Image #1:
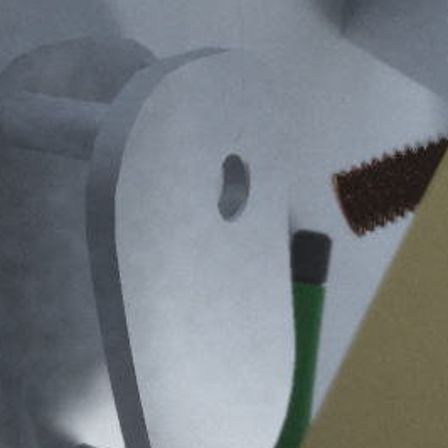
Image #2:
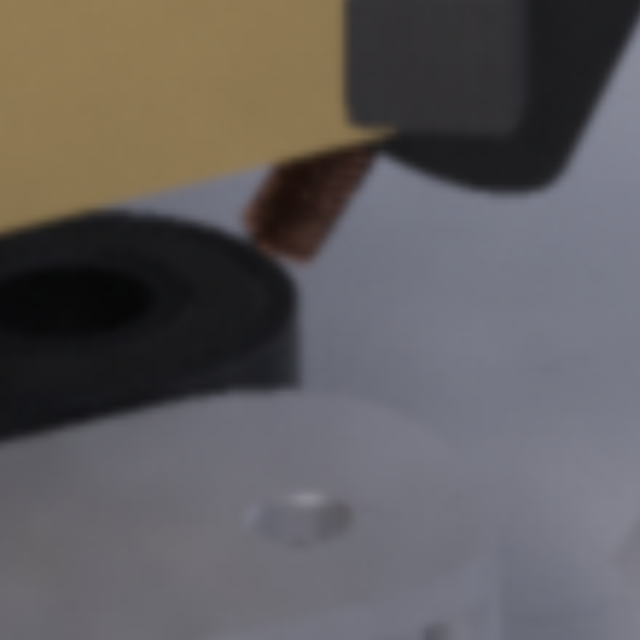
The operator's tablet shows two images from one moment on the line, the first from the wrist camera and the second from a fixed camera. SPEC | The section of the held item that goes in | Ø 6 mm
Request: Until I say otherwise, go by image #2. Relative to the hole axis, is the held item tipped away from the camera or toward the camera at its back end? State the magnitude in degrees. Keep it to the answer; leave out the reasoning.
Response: toward, 5.6 degrees
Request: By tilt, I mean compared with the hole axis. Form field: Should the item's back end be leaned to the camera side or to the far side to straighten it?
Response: The back end should be leaned 5.6° to the far side.
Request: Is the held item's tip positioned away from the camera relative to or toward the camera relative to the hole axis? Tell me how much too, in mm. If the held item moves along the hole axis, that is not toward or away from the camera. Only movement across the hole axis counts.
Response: away, 10.0 mm
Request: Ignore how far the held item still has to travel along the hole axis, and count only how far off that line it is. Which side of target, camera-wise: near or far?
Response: Far.
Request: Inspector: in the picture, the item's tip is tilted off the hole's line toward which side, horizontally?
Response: Left
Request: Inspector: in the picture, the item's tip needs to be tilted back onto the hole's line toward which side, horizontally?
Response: Right
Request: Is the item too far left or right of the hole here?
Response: left
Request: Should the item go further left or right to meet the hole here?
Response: right
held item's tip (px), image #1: (345, 206)
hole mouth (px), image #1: (234, 186)
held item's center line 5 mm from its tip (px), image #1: (400, 183)
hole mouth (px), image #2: (299, 518)
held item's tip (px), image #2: (277, 237)
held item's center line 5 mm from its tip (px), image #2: (313, 179)
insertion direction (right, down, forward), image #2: [0.01, 0.97, 0.26]
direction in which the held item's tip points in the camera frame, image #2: [-0.50, 0.82, 0.28]
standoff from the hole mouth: 15.8 mm
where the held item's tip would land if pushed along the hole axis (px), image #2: (281, 453)
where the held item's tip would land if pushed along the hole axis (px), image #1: (183, 181)
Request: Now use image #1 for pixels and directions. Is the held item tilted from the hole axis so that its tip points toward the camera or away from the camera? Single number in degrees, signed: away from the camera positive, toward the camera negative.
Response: -8.5
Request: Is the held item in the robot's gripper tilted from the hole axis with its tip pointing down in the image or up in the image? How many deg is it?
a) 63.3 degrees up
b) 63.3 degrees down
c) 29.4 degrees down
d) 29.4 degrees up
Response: c
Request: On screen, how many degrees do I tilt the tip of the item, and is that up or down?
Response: 29.4°, up
